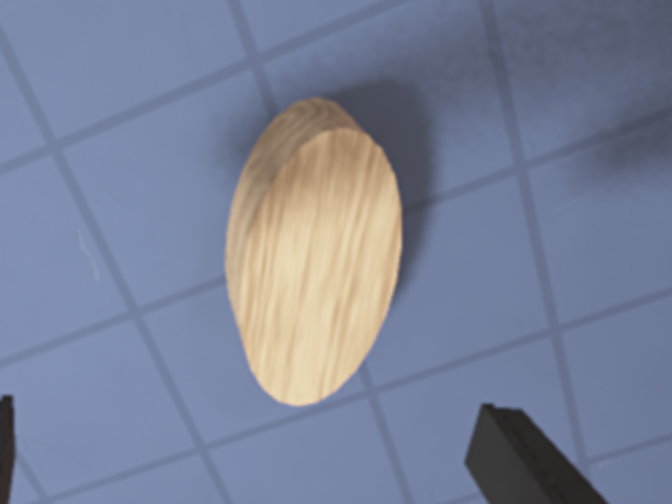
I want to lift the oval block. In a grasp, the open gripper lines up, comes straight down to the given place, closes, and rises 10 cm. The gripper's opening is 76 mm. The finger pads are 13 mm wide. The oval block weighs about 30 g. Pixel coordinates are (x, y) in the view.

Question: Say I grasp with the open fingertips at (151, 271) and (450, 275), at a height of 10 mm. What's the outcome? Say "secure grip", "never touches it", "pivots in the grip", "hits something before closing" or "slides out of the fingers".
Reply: secure grip
